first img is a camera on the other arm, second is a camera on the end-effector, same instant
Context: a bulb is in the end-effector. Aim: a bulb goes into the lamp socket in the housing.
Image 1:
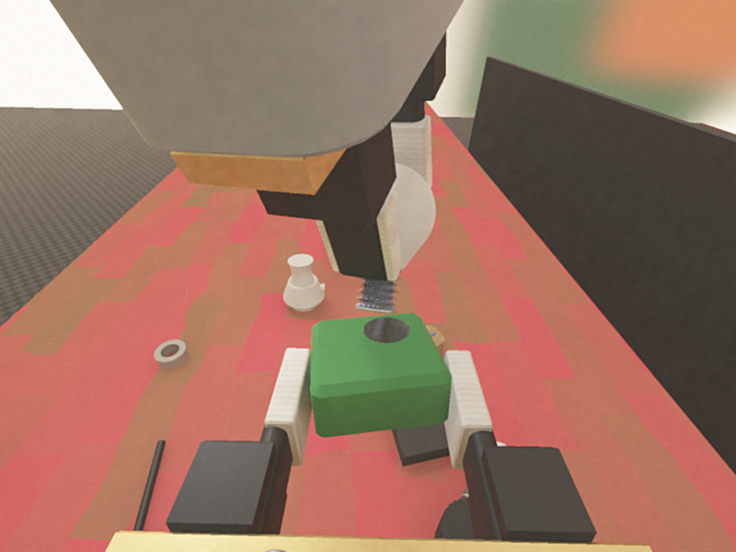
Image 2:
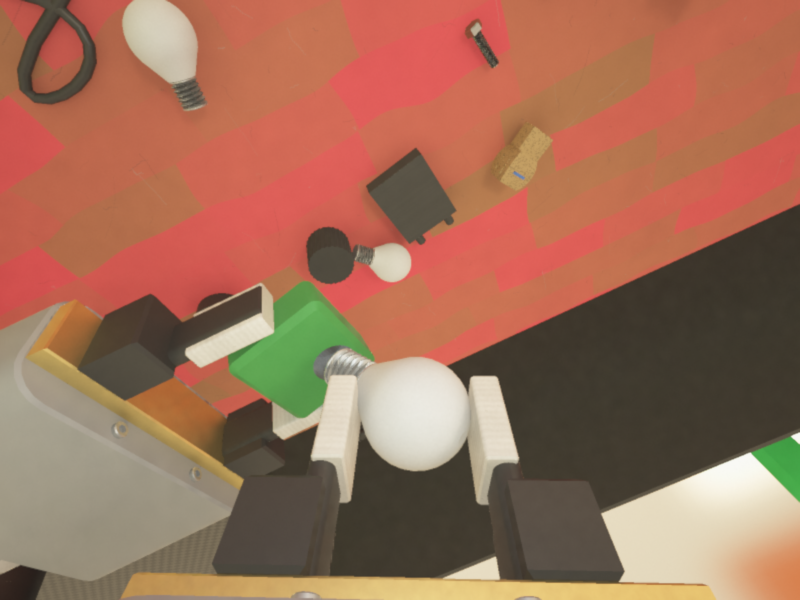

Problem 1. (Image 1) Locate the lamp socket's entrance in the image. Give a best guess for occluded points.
(386, 329)
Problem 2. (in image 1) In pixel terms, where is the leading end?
(375, 310)
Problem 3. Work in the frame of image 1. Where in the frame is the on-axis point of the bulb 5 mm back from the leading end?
(377, 295)
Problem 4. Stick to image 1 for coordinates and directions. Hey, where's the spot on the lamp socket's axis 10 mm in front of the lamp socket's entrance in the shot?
(386, 302)
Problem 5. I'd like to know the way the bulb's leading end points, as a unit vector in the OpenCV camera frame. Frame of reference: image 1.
[-0.12, 0.99, -0.02]
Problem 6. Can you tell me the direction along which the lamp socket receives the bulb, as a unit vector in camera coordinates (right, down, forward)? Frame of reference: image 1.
[0.02, 0.91, 0.41]
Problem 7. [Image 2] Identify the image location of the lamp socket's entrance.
(335, 363)
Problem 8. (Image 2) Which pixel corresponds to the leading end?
(339, 366)
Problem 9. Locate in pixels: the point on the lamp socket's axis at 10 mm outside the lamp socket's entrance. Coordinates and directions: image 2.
(343, 381)
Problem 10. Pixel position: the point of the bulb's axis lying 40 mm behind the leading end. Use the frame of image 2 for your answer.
(439, 425)
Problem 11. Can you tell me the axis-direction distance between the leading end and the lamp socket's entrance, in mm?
6.4 mm
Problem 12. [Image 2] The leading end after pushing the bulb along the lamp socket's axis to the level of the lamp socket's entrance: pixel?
(333, 355)
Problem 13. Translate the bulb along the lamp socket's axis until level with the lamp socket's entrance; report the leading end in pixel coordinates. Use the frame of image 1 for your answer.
(376, 327)
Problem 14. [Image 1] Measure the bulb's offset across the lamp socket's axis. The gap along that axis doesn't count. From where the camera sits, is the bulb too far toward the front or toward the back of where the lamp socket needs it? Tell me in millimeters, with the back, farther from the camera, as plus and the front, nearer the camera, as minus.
+1.2 mm
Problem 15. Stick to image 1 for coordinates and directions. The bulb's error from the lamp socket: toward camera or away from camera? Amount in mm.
Away from camera, 1.2 mm.
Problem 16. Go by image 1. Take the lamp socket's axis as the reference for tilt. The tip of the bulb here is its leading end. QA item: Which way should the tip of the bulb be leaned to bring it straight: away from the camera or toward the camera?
The tip should be leaned 25.4° away from the camera.
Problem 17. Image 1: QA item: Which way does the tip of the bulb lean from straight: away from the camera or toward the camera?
The tip leans 25.4° toward the camera.
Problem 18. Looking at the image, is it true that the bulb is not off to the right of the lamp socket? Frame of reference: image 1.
Yes
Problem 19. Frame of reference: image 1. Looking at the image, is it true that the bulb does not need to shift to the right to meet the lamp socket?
No
